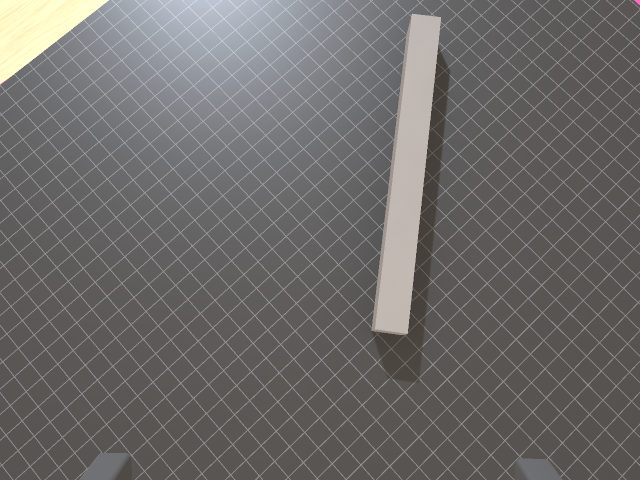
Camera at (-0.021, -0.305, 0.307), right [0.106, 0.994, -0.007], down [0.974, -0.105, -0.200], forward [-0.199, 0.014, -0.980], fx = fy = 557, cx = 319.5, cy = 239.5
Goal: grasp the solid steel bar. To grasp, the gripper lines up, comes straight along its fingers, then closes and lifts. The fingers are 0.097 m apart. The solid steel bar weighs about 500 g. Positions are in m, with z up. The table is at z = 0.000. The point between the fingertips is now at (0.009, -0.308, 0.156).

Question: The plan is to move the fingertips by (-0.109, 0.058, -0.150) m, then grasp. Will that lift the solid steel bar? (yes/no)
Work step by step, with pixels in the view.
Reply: Open fingertips: (319, 199) and (493, 201)
Their height above the table: 0.006 m
Way in: clear.
The fingers overlap it by 0.018 m from their tips.
Width at the pads: 0.017 m
Once gripped, the pads press on it about 5° from head-on.
Weight: about 500 g
Center of mass: (407, 170)
The pads can hold that.
Answer: yes
